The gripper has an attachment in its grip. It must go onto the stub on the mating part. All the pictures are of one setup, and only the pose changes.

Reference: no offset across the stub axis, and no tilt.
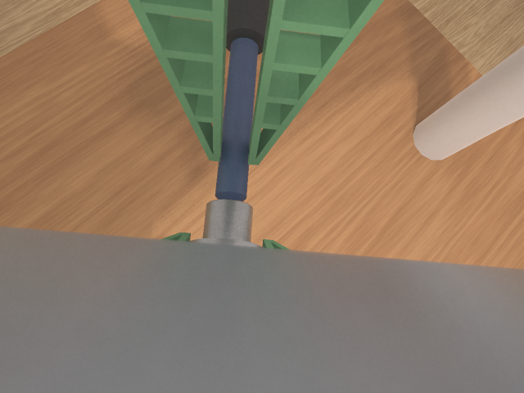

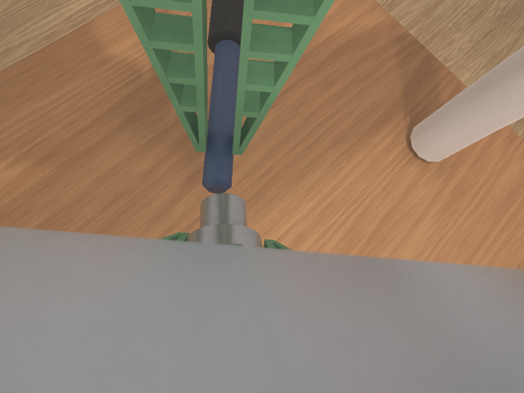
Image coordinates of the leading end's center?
(223, 204)
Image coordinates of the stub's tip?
(216, 190)
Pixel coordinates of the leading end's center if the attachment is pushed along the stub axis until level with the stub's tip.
(224, 186)
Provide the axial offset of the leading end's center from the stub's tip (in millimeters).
7 mm

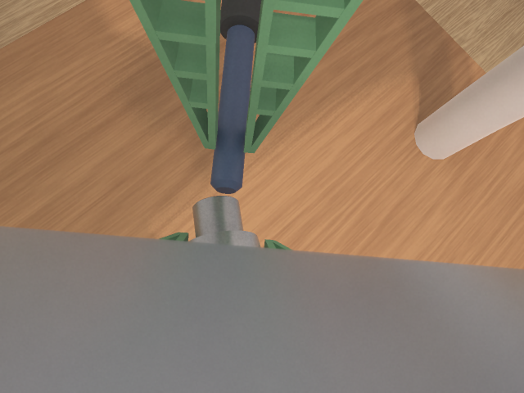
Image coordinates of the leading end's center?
(215, 205)
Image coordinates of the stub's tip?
(225, 190)
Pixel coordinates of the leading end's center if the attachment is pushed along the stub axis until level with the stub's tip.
(217, 193)
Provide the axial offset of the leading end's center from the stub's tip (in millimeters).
4 mm

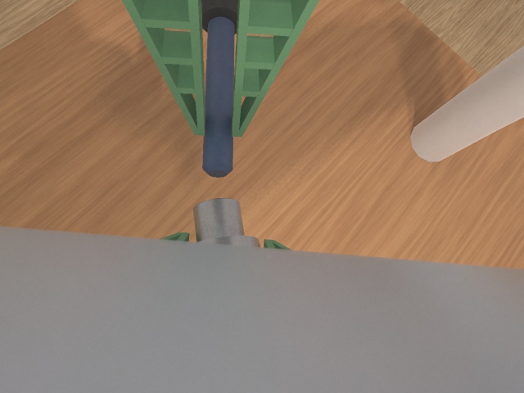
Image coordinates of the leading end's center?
(216, 206)
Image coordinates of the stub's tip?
(217, 173)
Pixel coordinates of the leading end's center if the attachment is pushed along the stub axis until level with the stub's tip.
(217, 172)
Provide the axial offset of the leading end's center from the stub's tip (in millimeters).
12 mm

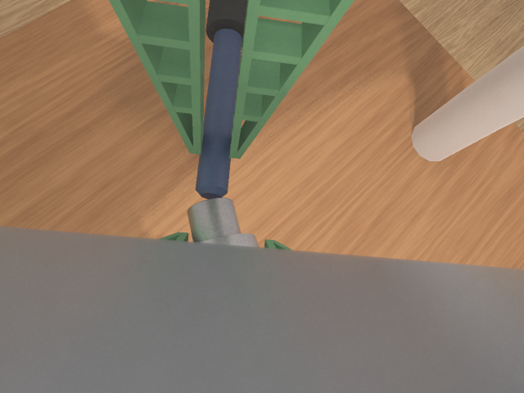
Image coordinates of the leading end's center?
(210, 206)
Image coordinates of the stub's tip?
(210, 196)
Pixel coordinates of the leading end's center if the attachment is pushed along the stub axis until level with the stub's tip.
(210, 199)
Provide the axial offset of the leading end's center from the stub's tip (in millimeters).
3 mm

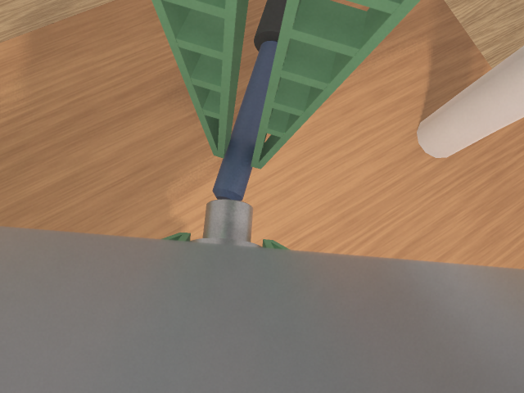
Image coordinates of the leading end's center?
(229, 206)
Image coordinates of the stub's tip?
(225, 200)
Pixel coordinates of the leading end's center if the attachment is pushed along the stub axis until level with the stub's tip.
(231, 201)
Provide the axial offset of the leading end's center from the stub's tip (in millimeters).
2 mm

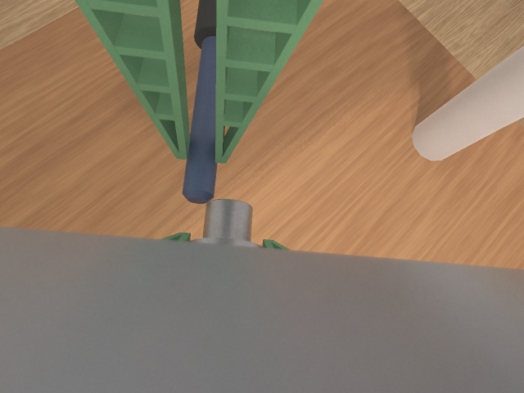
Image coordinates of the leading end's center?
(229, 206)
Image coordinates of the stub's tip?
(197, 200)
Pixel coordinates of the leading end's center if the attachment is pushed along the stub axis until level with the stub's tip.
(229, 202)
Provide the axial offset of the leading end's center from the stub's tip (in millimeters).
1 mm

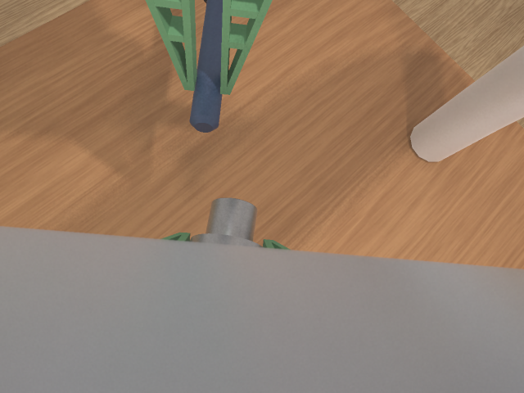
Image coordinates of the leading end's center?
(234, 206)
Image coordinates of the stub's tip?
(203, 127)
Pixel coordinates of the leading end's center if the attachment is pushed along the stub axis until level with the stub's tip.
(241, 130)
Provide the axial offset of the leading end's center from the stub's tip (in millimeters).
30 mm
